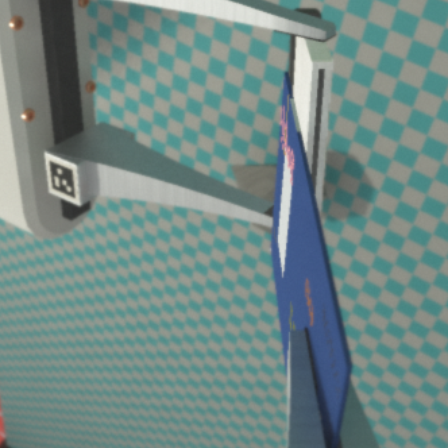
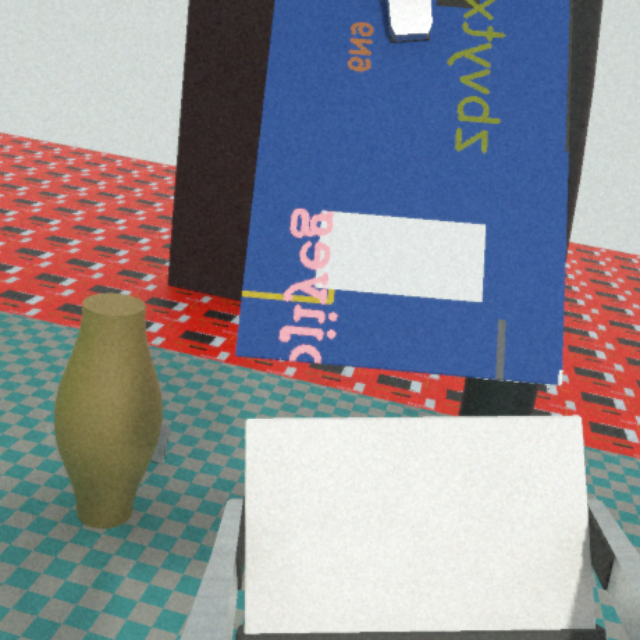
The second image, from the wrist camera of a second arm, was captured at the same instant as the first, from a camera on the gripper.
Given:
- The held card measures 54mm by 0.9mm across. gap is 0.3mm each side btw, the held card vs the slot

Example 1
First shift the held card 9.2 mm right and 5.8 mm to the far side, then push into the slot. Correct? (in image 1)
No. Tilt the held card's back end 6 degrees to the near side, pivoting on its tip. Then make that move, and slide it straight in.
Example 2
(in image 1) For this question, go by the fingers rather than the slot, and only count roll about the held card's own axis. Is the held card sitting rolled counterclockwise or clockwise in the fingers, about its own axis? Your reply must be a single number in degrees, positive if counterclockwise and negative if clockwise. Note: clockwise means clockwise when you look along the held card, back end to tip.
0
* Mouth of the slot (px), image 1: (314, 165)
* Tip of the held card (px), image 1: (278, 166)
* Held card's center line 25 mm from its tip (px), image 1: (288, 230)
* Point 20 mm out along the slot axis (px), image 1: (324, 205)
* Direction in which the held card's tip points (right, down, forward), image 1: [0.00, -0.57, 0.82]
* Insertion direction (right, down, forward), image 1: [0.02, -0.49, 0.87]
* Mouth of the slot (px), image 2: (411, 417)
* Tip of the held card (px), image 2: (397, 370)
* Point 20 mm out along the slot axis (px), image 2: (408, 307)
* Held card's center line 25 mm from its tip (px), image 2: (407, 227)
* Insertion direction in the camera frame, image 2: [0.01, 0.99, -0.16]
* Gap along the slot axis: 7.3 mm
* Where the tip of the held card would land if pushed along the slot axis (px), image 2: (398, 414)
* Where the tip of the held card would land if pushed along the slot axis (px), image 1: (276, 153)
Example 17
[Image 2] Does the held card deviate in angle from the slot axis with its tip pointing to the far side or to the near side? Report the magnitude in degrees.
2 degrees to the near side
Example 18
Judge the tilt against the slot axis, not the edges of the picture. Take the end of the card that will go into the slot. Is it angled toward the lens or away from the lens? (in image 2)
Toward the lens
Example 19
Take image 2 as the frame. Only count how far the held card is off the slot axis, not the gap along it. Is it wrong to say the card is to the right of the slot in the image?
Yes
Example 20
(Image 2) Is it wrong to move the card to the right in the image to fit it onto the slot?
No
